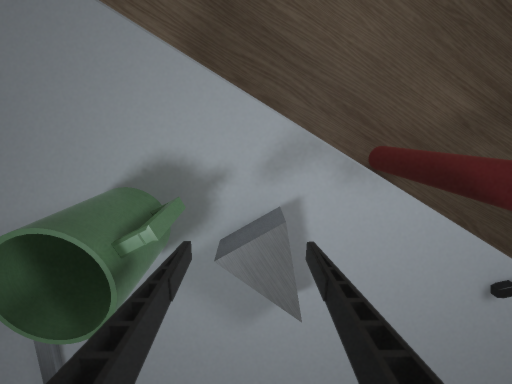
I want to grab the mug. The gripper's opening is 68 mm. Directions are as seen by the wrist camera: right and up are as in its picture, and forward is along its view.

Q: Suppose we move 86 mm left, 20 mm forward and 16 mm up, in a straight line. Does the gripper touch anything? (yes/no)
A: yes

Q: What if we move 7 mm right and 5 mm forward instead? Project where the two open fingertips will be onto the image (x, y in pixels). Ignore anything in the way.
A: [204, 248] and [315, 248]

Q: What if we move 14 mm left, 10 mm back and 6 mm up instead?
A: [162, 242] and [285, 243]
